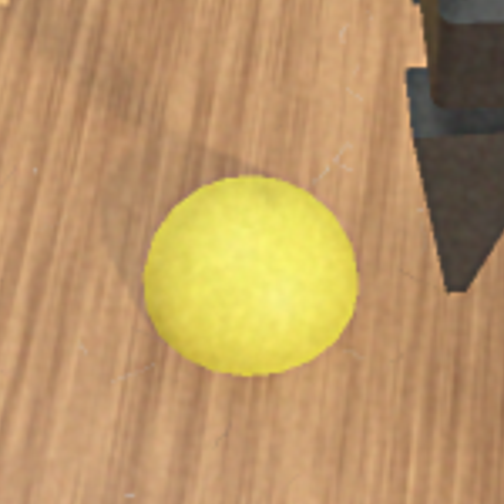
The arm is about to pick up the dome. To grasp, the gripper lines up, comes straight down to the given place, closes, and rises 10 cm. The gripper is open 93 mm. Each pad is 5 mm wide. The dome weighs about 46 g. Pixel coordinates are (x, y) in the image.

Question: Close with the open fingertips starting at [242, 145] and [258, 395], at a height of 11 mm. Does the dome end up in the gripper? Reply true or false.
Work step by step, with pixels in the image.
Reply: Way in: clear.
The fingers overlap it by 23 mm from their tips.
Width at the pads: 62 mm
Once gripped, the pads press on it about 20° from head-on.
Weight: about 46 g
Center of mass: [249, 261], 0 mm horizontally from the middle of where it's gripped
The pads can hold that.
Answer: true
